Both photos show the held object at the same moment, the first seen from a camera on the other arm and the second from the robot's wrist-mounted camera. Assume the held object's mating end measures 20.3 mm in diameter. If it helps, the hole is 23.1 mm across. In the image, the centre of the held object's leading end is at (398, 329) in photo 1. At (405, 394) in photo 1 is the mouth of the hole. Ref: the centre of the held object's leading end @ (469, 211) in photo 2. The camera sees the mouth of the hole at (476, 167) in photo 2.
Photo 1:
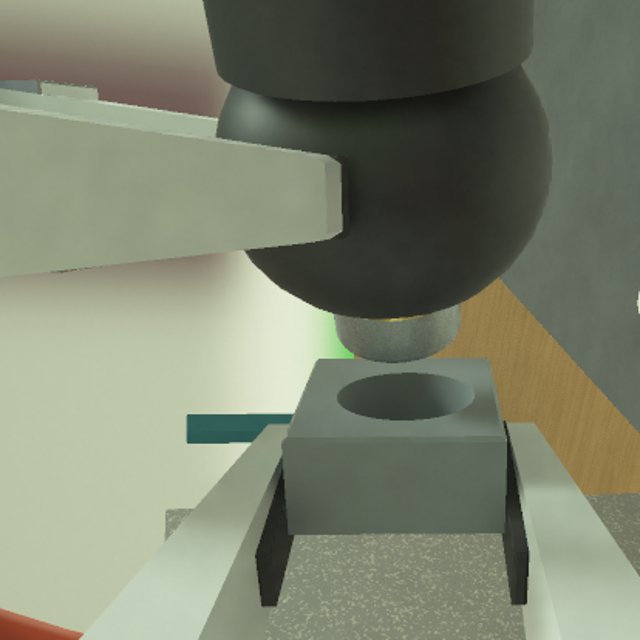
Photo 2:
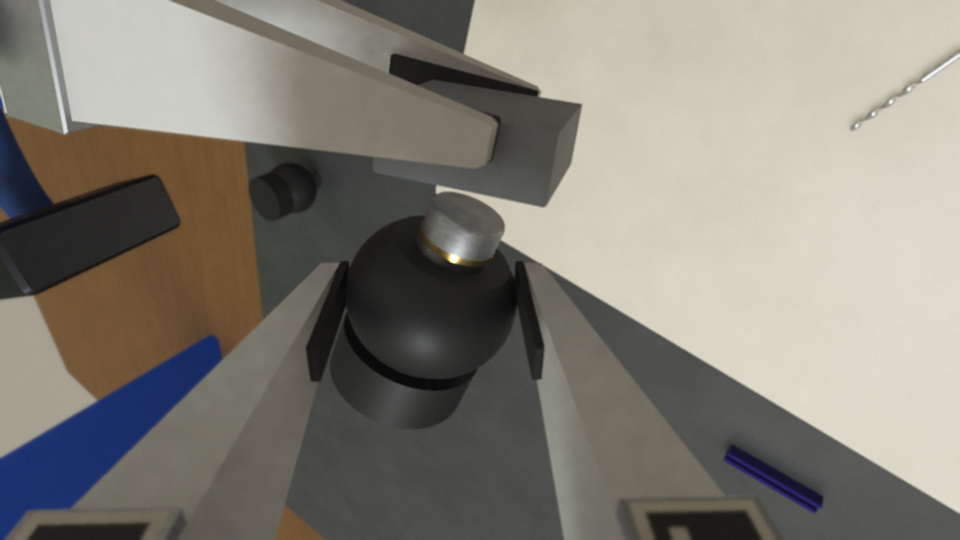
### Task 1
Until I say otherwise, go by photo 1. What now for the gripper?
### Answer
Swing the held object's rear end 3° to the right and 17° away from the viewer, pivoting on its tip. Then push it straight in.
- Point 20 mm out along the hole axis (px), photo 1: (403, 277)
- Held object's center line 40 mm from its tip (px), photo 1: (377, 75)
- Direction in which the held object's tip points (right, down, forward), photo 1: [0.05, 0.79, 0.61]
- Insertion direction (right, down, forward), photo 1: [0.01, 0.93, 0.36]
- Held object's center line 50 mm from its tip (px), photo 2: (407, 353)
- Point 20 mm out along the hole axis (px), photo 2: (468, 240)
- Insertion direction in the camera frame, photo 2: [0.10, -0.88, -0.47]
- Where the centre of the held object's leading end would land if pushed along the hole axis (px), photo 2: (474, 168)
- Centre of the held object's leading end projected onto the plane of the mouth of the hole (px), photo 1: (400, 395)

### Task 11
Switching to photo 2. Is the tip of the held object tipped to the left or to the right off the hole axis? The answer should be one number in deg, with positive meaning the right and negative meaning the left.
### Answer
17

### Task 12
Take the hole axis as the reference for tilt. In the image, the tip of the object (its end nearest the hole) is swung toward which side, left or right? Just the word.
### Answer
right
